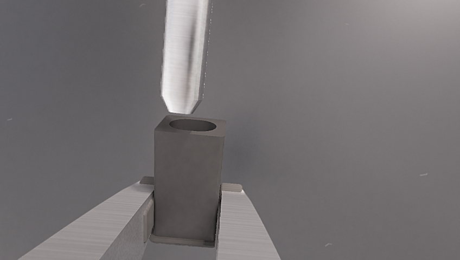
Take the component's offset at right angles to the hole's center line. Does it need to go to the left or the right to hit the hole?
right

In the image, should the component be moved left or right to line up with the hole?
Right

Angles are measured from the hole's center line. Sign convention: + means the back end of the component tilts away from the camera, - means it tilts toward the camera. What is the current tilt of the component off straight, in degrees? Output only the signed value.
+6

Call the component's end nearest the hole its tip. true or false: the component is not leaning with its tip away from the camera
true

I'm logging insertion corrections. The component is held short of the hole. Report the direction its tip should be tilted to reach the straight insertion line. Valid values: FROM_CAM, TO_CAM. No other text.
FROM_CAM

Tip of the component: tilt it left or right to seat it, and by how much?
Right by 3°

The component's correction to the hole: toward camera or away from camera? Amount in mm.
Away from camera, 8.4 mm.
